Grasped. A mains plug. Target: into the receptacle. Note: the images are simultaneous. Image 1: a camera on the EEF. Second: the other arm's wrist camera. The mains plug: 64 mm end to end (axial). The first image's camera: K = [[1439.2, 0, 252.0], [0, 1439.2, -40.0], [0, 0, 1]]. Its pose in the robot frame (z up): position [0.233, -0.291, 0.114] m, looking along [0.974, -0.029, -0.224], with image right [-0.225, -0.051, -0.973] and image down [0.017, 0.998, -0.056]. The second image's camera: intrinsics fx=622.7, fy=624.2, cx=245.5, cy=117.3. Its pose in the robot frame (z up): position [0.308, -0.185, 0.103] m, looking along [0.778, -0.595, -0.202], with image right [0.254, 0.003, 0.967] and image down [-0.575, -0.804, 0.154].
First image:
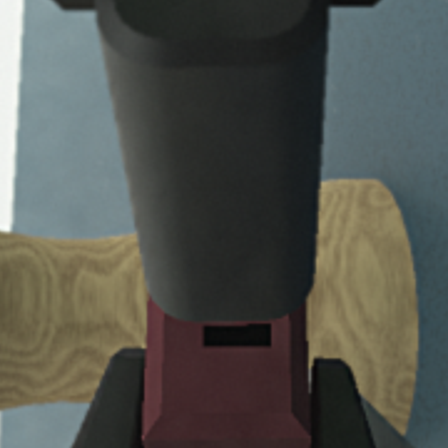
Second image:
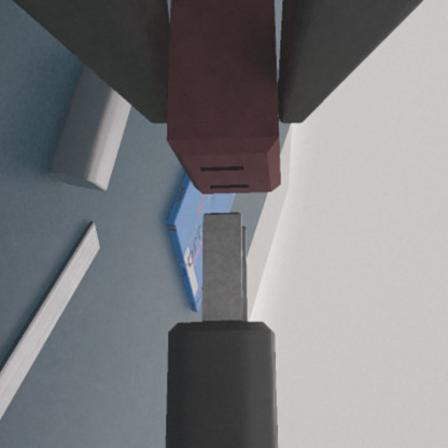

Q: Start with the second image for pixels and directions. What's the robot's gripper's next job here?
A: It's lined up and straight, so push it straight in.
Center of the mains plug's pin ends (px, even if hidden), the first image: x=235, y=251
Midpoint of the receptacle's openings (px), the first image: x=236, y=279
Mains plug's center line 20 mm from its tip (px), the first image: x=229, y=163
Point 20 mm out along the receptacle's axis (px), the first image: x=232, y=199
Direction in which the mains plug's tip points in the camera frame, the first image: [0.01, 0.58, 0.82]
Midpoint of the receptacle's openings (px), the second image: x=225, y=178
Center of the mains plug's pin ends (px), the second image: x=225, y=220
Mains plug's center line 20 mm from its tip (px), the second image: x=226, y=341
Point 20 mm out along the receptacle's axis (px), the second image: x=226, y=293
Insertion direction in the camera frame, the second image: [-0.02, -0.94, 0.34]
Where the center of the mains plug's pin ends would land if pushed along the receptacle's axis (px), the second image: x=225, y=178
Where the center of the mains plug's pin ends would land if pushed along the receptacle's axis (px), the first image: x=236, y=279
